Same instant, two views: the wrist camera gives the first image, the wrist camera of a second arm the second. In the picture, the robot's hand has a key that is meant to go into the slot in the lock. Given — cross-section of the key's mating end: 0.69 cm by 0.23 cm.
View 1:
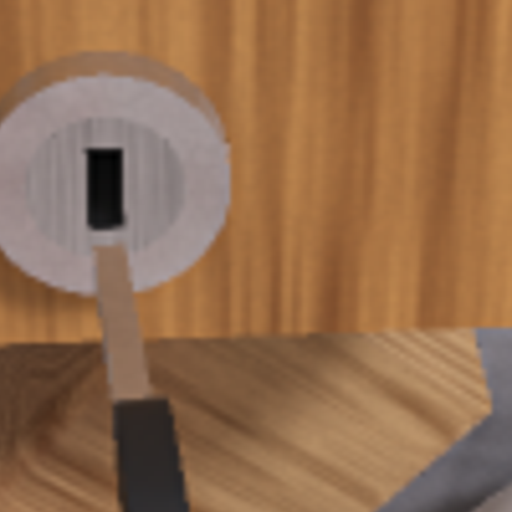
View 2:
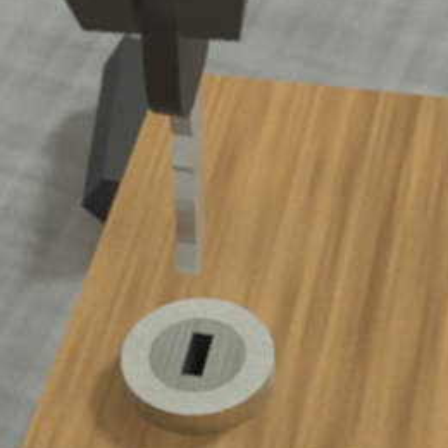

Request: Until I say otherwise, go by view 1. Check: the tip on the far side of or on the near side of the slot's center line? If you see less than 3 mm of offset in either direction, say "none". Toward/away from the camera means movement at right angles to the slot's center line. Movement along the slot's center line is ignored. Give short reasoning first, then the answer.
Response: View 1: tip at (108, 263), slot at (105, 188)
View 2: tip at (191, 267), slot at (197, 354)
Let g be the gap along the axis, d the offset away from view 1's camera, and s the offset to the right in view 1
s ≈ 0.0 mm
In view 1 it looks 5.5 mm out along the axis: 0.49 g + 0.87 d = 5.5
In view 2 it looks 10.4 mm out along the axis: 0.67 g - 0.71 d - 0.22 s = 10.4
Solving: g = 13.9 mm, d = -1.5 mm
So: none
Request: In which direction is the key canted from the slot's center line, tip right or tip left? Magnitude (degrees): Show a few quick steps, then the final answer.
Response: Tip at (108, 263)
20 mm back along its center line: (134, 423)
If it were straight, that would be at (115, 422)
The difference has a component of 18.7 px right
At about 15.18 px/mm, that's 18.7 / 15.18 = 1.2 mm
Its rear end leans asin(1.2 / 20) = 3° that way, so its tip points left
So: 3 degrees left
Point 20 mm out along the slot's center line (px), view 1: (111, 326)
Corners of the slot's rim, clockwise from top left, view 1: (85, 148), (122, 146), (124, 228), (88, 229)
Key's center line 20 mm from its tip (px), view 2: (185, 132)
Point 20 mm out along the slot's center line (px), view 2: (183, 238)
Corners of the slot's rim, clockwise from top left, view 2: (193, 332), (214, 334), (202, 377), (180, 374)
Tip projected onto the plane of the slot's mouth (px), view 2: (200, 345)
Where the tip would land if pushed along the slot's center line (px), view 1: (104, 171)
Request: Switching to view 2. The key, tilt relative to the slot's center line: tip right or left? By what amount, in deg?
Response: 3 degrees left
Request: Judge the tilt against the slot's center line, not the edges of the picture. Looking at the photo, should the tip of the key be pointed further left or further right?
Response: It should be pointed further right.
